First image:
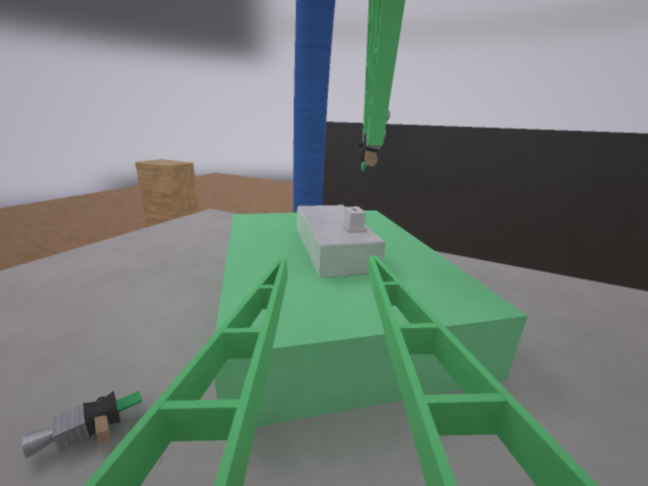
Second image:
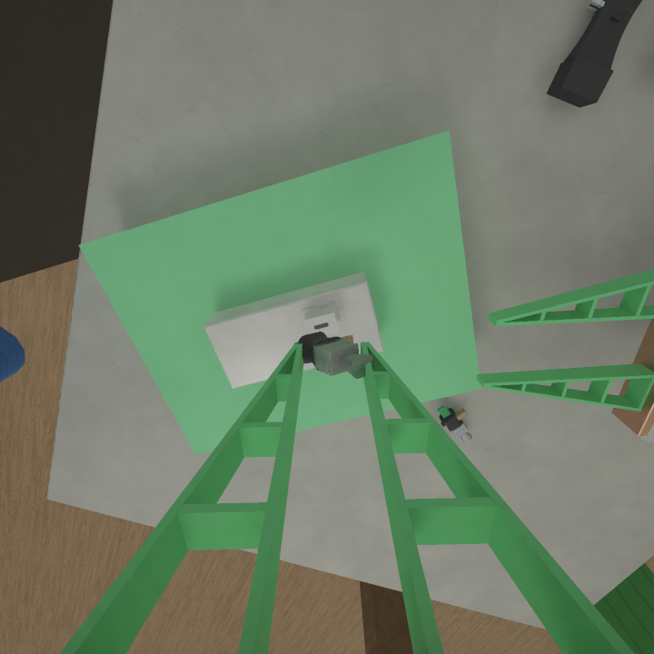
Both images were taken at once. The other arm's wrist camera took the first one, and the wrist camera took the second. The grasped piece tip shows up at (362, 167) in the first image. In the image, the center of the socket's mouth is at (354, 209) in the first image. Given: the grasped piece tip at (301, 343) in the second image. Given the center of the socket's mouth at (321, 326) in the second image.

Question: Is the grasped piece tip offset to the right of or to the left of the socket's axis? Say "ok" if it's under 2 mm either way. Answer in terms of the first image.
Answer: right
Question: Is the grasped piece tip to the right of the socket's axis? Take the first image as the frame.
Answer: yes
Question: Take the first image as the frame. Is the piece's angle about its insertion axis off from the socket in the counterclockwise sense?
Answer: No.
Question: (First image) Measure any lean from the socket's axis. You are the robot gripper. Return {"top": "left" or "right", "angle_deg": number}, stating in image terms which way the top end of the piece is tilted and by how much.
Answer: {"top": "right", "angle_deg": 13}
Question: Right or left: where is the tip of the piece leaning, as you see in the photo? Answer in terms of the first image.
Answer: left
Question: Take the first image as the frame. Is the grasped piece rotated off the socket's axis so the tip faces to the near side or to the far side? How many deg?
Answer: far side, 33 degrees
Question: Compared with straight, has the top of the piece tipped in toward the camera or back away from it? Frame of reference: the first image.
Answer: It has tipped 33 degrees in toward the camera.
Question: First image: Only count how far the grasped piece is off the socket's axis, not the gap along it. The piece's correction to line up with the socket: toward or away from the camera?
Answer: Toward
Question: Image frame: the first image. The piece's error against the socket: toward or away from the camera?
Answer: Away
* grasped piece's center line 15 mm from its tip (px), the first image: (369, 150)
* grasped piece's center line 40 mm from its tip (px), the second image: (358, 364)
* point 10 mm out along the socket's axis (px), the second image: (321, 333)
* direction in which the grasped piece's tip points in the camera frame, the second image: [-0.55, -0.15, 0.82]
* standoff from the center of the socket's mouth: 2.84 cm
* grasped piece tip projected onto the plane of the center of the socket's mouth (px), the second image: (305, 319)
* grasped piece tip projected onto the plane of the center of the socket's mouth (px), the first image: (359, 207)
